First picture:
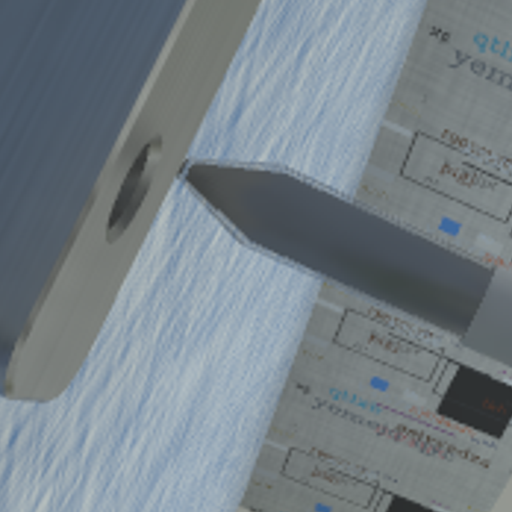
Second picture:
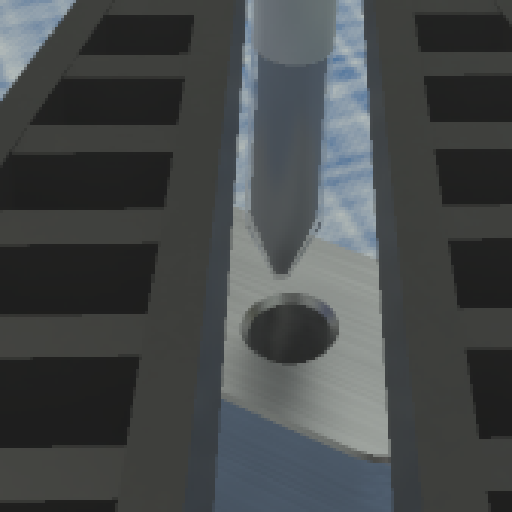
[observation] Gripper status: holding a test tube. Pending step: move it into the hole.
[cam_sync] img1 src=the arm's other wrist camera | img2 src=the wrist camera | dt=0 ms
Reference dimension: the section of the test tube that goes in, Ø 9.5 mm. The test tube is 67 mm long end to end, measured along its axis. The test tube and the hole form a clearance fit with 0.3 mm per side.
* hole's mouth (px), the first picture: [134, 188]
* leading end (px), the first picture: [182, 167]
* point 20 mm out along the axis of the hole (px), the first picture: [327, 271]
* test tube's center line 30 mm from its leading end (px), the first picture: [450, 291]
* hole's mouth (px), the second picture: [290, 326]
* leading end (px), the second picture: [280, 274]
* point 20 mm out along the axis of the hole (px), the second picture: [294, 189]
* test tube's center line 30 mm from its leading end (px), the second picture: [292, 66]
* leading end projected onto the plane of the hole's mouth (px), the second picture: [280, 288]
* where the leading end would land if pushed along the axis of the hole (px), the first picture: [161, 158]
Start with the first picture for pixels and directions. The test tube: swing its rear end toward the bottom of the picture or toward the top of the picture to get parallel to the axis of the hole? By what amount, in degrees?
up, 1°
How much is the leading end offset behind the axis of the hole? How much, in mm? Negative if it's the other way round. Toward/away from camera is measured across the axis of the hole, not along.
+5.6
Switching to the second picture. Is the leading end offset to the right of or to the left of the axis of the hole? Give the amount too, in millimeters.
left, 1.4 mm
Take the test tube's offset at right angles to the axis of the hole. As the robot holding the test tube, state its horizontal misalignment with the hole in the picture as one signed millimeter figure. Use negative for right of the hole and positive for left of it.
+1.4 mm
